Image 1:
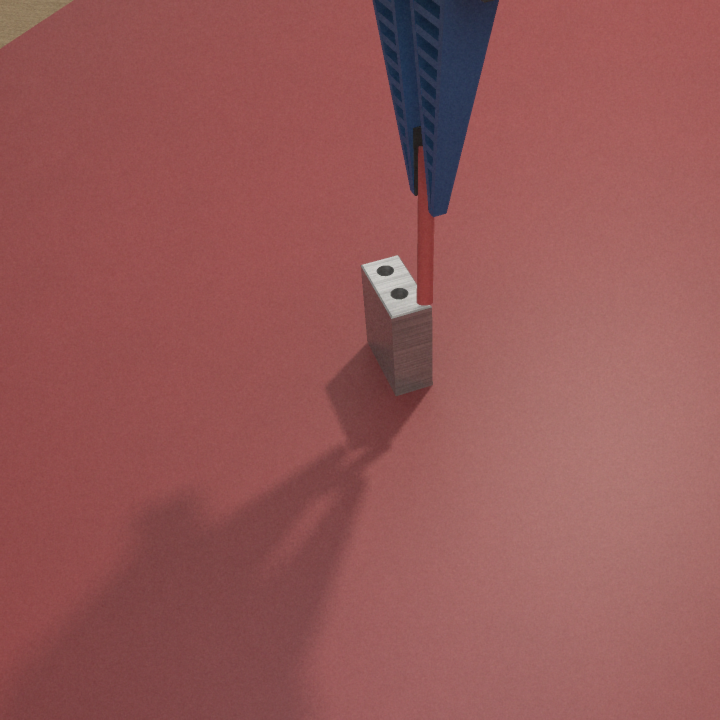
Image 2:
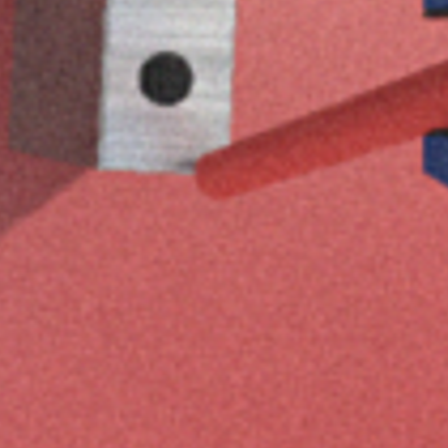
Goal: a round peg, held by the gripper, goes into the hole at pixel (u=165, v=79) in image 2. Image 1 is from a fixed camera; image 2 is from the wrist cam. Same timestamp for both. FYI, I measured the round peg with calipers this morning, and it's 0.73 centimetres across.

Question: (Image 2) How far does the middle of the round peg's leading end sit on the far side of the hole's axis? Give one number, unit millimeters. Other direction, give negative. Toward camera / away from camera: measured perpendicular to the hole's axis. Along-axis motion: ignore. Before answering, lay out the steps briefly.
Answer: Image 2: tip at (216, 176), hole at (165, 79)
Image 1: tip at (424, 302), hole at (399, 293)
Let g be the gap along the axis, d the offset away from image 2's camera, and s the offset downward in image 2
s ≈ 13.7 mm
In image 2 it looks 7.2 mm out along the axis: 0.36 g + 0.93 d - 0.08 s = 7.2
In image 1 it looks -4.6 mm out along the axis: 0.77 g + 0.18 d - 0.62 s = -4.6
Solving: g = 3.3 mm, d = 7.7 mm
Final answer: +7.7
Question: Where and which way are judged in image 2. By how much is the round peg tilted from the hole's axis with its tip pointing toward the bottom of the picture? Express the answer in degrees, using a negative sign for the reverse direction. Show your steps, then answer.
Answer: Tip at (216, 176)
30 mm back along its center line: (349, 129)
If it were straight, that would be at (317, 195)
The difference has a component of 68.6 px toward the top of the picture
At about 7.94 px/mm, that's 68.6 / 7.94 = 8.6 mm
Its tail end leans asin(8.6 / 30) = 17° that way, so its tip points toward the bottom of the picture
Final answer: +17
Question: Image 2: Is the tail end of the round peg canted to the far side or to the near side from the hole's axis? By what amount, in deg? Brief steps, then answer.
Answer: Tip at (216, 176)
30 mm back along its center line: (349, 129)
If it were straight, that would be at (317, 195)
The difference has a component of 30.7 px to the far side
At about 7.94 px/mm, that's 30.7 / 7.94 = 3.9 mm
Its tail end leans asin(3.9 / 30) = 7° that way, so its tip points to the near side
Final answer: far side, 7°
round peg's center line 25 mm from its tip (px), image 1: (425, 249)
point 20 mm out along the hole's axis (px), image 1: (397, 259)
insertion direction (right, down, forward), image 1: [0.07, 0.71, 0.70]
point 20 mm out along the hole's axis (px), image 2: (222, 79)
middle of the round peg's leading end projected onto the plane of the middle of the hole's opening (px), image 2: (207, 174)
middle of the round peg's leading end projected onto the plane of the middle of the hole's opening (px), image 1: (424, 307)
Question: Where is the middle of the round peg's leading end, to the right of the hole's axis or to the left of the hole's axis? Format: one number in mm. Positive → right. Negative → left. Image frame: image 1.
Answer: +11.5
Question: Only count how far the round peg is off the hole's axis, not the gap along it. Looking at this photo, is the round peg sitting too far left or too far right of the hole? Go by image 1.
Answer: It's sitting too far right.
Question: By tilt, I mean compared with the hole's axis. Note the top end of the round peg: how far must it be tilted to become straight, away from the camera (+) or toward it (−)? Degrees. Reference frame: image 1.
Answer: -18°
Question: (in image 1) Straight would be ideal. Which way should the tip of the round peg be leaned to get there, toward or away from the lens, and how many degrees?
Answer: Away from the lens, 18°
